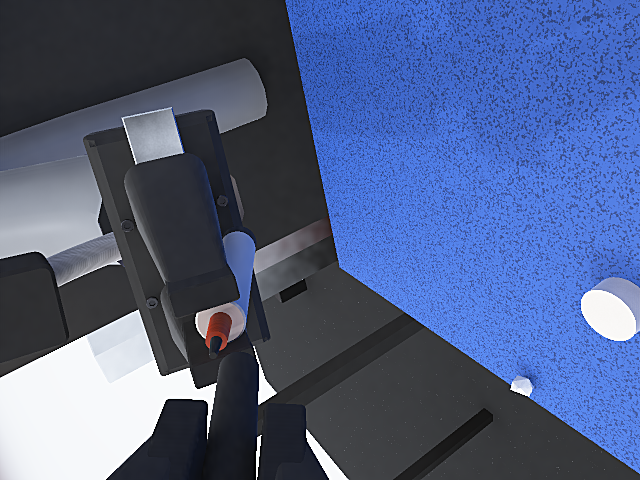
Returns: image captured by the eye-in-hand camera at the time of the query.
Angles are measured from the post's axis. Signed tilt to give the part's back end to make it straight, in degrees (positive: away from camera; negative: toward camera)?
-2°
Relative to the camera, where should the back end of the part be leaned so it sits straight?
Toward the camera
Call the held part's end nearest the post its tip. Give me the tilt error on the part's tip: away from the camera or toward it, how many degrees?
Toward the camera, 2°
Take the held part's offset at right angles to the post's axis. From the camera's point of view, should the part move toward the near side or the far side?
Toward the far side.
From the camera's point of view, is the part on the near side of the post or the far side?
The near side.
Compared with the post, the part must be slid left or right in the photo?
Left
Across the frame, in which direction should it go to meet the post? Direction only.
left
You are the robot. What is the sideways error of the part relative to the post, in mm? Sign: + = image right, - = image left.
+6.7 mm
